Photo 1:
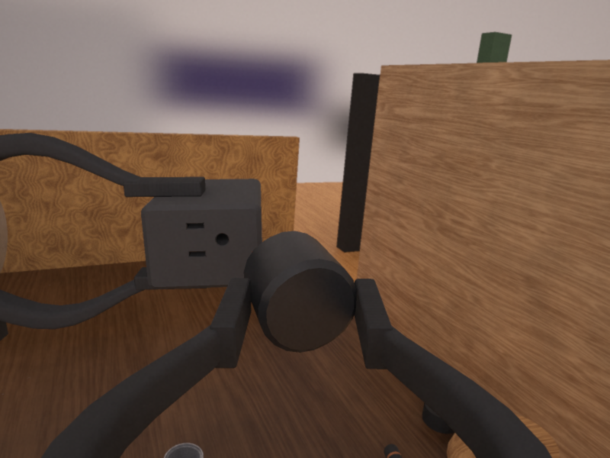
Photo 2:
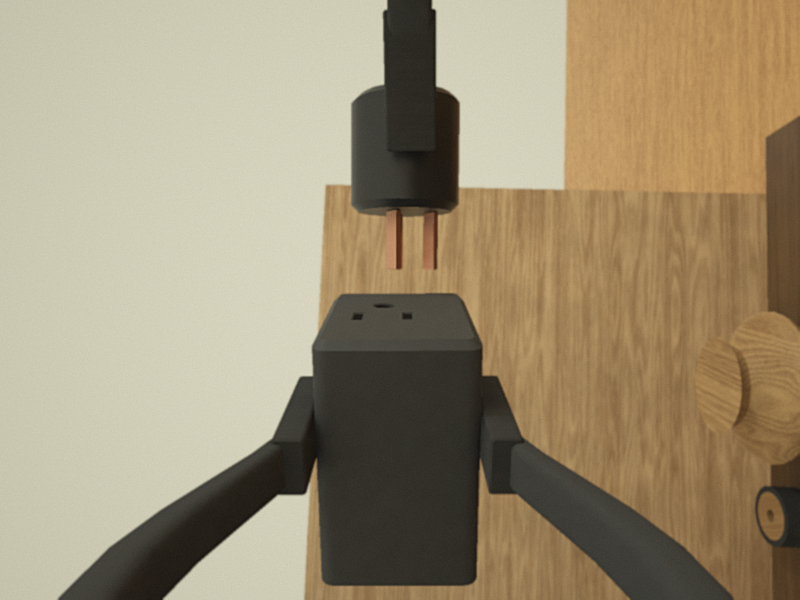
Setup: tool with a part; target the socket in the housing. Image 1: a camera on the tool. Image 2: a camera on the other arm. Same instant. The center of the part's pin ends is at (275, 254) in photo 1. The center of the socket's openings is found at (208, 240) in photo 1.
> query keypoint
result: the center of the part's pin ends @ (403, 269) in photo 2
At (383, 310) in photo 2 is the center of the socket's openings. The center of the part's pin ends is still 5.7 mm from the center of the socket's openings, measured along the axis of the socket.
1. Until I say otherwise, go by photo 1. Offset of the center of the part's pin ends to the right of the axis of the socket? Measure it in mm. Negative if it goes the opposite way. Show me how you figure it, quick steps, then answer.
Tip at (275, 254), socket at (208, 240)
Gap along the axis ≈ 5.7 mm
Pushed straight in, it lands at (275, 250)
Its miss has a component of 67.8 px to the right
Scale that way ≈ 2.32 px/mm
Offset = 67.8 / 2.32 = 29.2 mm
=> 29.2

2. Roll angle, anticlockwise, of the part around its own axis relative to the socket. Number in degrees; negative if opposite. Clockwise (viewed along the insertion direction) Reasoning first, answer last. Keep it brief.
Across its tip, its midline runs from (259, 264) to (292, 244)
Matched to the socket, that would run from (257, 256) to (294, 252)
So it's rolled about 28° anticlockwise
=> 28

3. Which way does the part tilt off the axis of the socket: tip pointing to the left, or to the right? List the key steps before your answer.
Tip at (275, 254)
50 mm back along its center line: (309, 306)
If it were straight, that would be at (281, 307)
The difference has a component of 28.1 px to the right
At about 3.07 px/mm, that's 28.1 / 3.07 = 9.2 mm
Its tail end leans asin(9.2 / 50) = 11° that way, so its tip points to the left
=> Left

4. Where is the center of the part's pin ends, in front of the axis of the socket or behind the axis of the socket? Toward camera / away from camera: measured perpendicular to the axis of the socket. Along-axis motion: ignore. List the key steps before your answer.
Photo 1: tip at (275, 254), socket at (208, 240)
Photo 2: tip at (403, 269), socket at (383, 310)
Let g be the gap along the axis, d the offset away from photo 1's camera, and s the offset to the right in photo 1
s ≈ 29.3 mm
In photo 1 it looks -3.5 mm out along the axis: 0.33 g + 0.92 d - 0.22 s = -3.5
In photo 2 it looks 12.6 mm out along the axis: 0.97 g - 0.05 d + 0.24 s = 12.6
Solving: g = 5.8 mm, d = 1.1 mm
=> Behind
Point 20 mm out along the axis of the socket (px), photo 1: (202, 256)
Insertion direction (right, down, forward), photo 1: [-0.10, -0.28, 0.95]
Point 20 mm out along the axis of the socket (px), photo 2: (382, 234)
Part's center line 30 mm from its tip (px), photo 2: (404, 171)
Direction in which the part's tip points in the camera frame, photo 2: [-0.01, 1.00, 0.05]
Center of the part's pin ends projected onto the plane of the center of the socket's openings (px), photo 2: (404, 287)

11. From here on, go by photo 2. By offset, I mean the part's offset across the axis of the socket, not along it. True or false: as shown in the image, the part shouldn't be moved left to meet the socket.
False

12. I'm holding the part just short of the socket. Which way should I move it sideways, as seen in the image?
Left.
